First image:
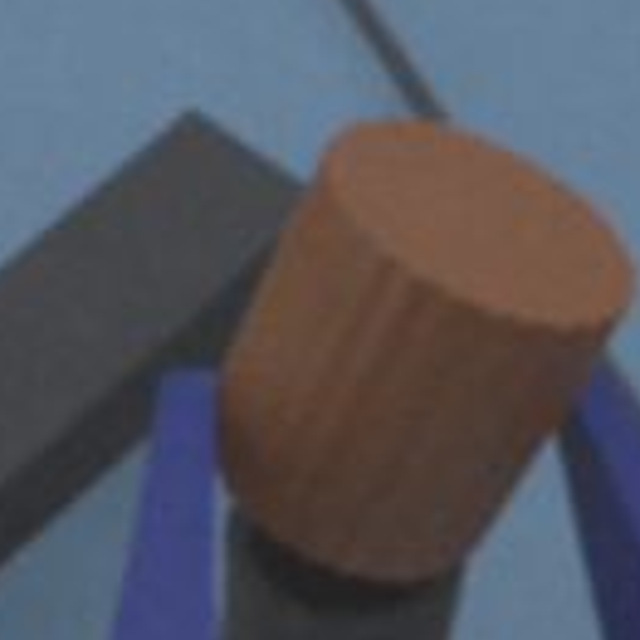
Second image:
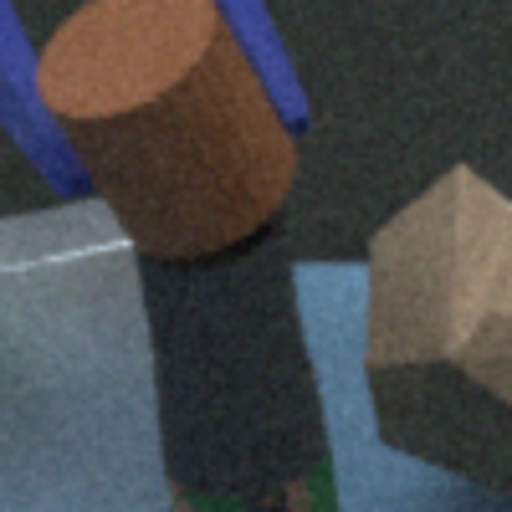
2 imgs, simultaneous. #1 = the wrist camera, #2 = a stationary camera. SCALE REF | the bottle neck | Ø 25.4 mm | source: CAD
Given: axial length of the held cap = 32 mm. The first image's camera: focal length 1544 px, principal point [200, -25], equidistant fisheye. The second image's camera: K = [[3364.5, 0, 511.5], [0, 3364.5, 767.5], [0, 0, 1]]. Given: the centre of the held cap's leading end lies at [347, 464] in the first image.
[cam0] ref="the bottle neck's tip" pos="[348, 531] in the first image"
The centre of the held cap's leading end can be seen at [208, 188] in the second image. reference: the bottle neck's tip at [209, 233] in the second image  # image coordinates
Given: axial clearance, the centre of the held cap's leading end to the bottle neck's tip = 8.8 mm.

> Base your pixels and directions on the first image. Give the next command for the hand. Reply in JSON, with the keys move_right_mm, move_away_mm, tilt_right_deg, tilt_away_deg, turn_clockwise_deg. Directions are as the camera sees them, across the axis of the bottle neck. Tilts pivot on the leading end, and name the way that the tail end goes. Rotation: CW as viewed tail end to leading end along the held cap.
{"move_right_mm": 0.8, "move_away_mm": -1.7, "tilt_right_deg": -18, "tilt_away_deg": -12, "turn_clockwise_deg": 0}
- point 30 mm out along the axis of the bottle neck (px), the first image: [370, 331]
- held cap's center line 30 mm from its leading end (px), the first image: [476, 227]
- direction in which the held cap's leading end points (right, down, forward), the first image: [-0.34, 0.86, 0.39]
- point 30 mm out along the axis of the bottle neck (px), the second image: [181, 64]
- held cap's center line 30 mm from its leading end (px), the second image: [129, 54]
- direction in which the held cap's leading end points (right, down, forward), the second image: [0.34, 0.57, 0.75]
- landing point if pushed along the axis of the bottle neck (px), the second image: [216, 237]
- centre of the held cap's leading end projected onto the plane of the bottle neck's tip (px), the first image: [342, 517]
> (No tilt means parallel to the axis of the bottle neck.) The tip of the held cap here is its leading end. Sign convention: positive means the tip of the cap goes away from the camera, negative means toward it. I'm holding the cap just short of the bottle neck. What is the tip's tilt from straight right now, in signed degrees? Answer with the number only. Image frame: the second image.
13
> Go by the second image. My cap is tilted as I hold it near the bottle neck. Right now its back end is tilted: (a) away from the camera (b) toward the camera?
b
